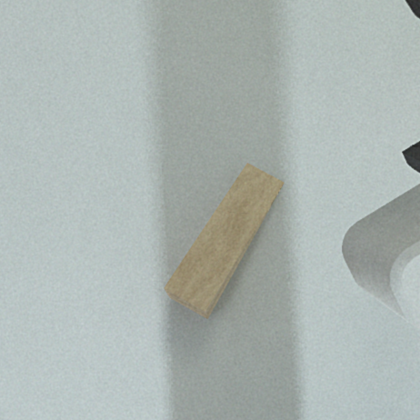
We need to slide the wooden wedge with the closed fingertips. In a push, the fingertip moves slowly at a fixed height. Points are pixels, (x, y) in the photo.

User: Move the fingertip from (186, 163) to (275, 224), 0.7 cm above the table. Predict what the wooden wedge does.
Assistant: It slides, and turns clockwise by about 40° (seen from above).
